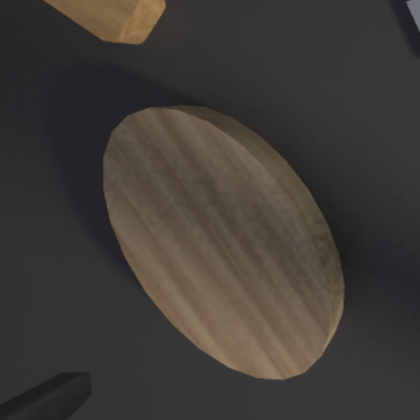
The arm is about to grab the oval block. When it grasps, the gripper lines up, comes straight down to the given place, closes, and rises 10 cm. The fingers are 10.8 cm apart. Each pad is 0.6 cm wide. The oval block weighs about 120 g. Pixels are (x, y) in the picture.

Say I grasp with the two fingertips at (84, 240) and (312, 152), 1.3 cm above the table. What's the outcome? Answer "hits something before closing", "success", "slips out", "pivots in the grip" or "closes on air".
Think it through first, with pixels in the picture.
Way in: clear.
The fingers overlap it by 1.4 cm from their tips.
Width at the pads: 7.0 cm
Once gripped, the pads press on it about 10° from head-on.
Weight: about 120 g
Center of mass: (230, 239), 2.3 cm horizontally from the middle of where it's gripped
The pads can hold that.
Answer: success
